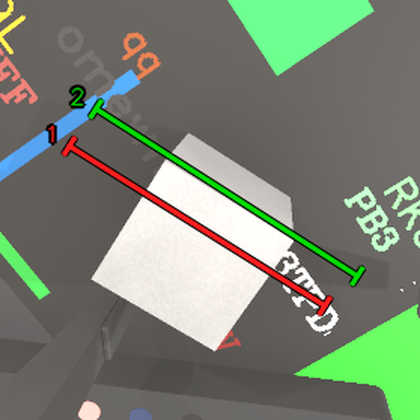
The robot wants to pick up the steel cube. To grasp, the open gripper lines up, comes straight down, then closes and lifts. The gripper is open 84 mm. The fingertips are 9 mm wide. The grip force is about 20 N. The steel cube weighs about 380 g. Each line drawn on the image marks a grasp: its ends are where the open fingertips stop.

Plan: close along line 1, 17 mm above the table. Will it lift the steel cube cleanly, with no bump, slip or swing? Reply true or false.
true
